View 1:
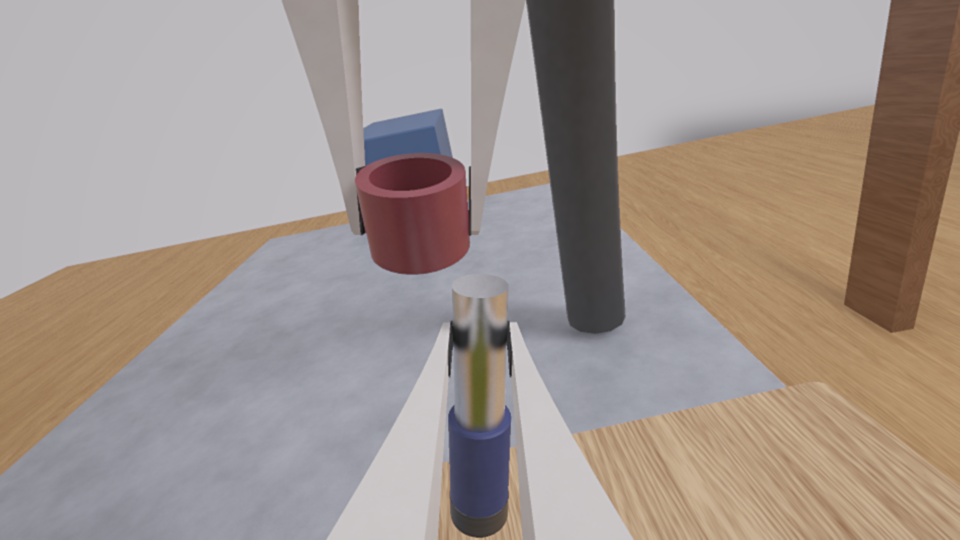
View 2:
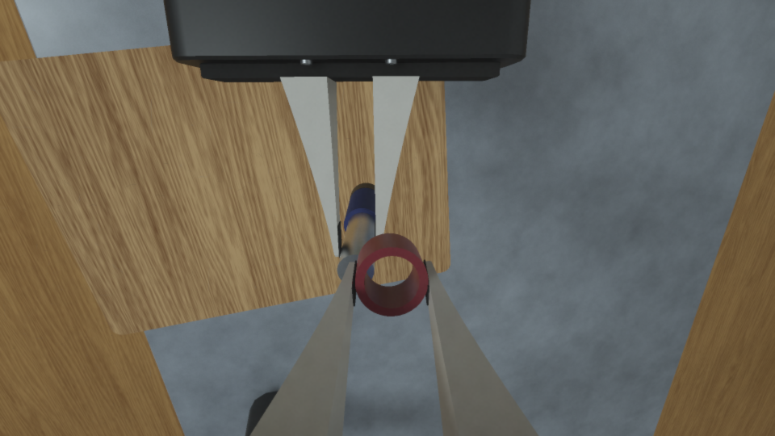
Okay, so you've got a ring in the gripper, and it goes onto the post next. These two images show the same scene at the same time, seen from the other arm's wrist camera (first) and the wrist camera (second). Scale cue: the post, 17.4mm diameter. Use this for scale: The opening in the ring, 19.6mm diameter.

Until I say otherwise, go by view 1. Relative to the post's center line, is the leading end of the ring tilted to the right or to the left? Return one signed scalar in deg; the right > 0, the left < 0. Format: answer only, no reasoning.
+3
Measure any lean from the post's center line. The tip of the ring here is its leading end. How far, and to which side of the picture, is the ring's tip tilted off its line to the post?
3° to the right
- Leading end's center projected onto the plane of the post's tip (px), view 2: (388, 243)
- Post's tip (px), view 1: (480, 285)
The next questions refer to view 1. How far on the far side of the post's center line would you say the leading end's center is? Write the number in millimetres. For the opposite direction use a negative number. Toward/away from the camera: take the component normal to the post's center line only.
-13
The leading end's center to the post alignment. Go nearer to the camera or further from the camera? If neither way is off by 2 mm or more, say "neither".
Further
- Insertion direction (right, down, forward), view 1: [0.00, 0.92, 0.39]
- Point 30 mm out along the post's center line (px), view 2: (349, 311)
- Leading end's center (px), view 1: (420, 246)
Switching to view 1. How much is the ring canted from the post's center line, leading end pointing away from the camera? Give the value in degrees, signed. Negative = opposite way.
+12
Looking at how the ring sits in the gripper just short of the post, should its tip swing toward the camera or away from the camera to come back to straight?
Its tip should swing 12° toward the camera.
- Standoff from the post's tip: 18 mm
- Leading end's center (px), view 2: (389, 263)
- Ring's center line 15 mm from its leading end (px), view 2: (391, 277)
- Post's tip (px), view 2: (355, 270)
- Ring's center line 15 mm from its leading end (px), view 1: (413, 194)
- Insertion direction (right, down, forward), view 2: [0.00, -0.40, 0.92]
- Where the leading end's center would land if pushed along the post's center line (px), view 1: (423, 307)
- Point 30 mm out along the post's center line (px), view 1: (480, 188)
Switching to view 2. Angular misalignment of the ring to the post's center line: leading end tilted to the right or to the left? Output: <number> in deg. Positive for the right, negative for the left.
-2
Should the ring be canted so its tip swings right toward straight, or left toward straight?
Right
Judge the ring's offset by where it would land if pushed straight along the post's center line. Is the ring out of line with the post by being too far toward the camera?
Yes
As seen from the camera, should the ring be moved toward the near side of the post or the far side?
far
